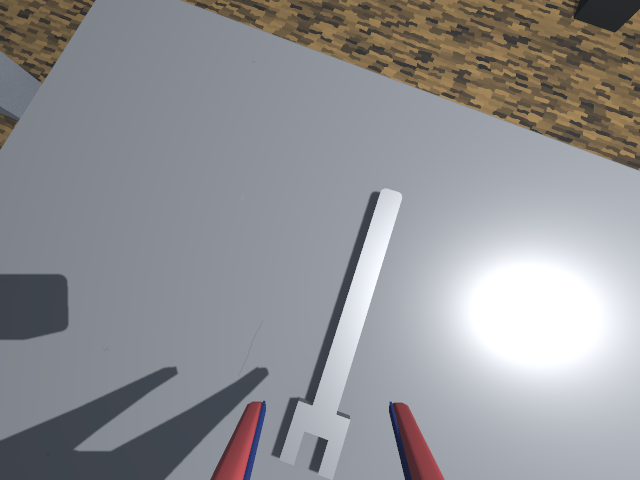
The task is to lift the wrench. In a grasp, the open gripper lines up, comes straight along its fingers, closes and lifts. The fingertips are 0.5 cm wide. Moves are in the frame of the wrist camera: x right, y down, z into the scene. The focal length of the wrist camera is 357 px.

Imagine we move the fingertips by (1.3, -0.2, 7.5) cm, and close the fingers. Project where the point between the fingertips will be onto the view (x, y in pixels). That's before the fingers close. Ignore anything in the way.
(347, 343)

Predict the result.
The fingers miss it, and close on air.
